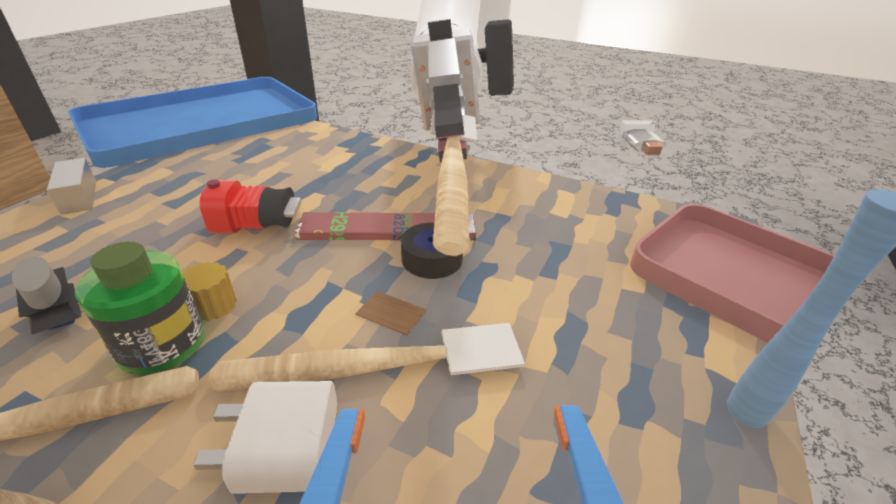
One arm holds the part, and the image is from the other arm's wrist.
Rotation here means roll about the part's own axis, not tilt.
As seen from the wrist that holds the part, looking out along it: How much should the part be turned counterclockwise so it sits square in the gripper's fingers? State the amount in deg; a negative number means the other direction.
-19

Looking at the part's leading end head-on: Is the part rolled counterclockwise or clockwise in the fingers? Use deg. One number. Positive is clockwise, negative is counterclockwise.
19

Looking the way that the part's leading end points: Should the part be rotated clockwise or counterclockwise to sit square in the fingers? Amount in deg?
19° clockwise

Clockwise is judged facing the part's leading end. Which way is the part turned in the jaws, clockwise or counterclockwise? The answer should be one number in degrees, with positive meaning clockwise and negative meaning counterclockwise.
19
